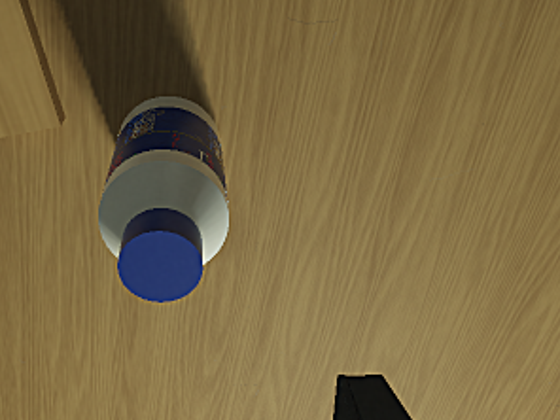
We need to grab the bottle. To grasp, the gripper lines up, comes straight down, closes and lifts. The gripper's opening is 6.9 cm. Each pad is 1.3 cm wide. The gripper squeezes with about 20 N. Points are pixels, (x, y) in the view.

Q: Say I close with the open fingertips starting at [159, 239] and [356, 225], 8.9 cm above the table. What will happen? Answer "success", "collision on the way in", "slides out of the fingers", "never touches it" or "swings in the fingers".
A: collision on the way in
